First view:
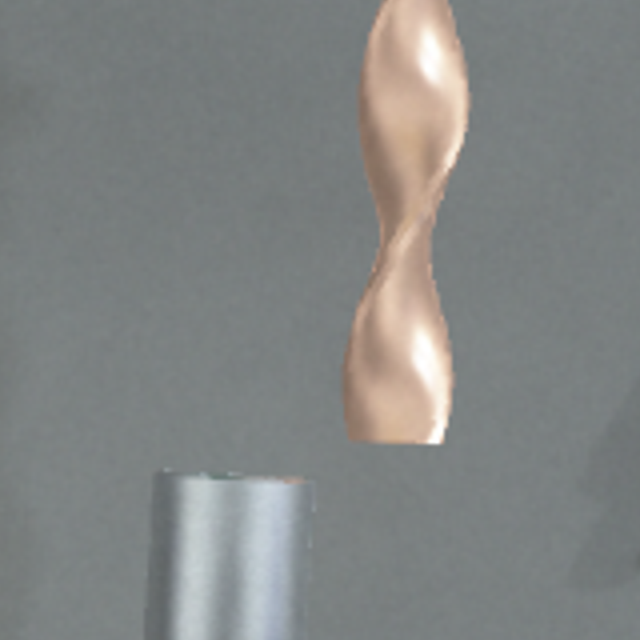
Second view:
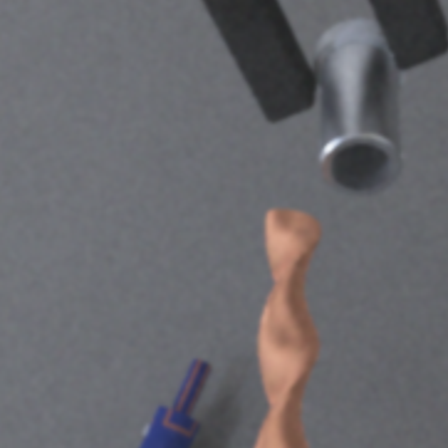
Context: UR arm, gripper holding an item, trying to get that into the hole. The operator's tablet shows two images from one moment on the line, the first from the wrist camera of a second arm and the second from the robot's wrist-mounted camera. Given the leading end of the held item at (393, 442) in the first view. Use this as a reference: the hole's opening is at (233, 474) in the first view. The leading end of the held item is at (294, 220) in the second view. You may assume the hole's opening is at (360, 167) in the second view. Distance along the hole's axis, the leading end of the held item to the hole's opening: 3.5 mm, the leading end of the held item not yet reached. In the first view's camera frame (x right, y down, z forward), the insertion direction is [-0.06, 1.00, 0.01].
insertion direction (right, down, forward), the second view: [0.03, -0.84, 0.54]
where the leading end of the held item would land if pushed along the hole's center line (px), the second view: (294, 205)
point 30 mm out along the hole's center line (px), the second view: (362, 310)
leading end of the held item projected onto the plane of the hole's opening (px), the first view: (391, 483)
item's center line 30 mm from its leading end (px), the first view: (413, 91)
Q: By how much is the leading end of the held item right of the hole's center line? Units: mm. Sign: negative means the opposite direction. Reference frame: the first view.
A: 13
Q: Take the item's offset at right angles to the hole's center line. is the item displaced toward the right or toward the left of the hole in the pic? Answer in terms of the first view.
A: toward the right
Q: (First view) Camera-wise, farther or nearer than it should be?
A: Farther
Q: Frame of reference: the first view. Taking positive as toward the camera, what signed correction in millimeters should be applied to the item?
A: +4 mm
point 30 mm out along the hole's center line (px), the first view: (254, 115)
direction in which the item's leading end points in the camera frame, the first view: [-0.06, 1.00, 0.01]
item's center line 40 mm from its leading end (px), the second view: (286, 418)
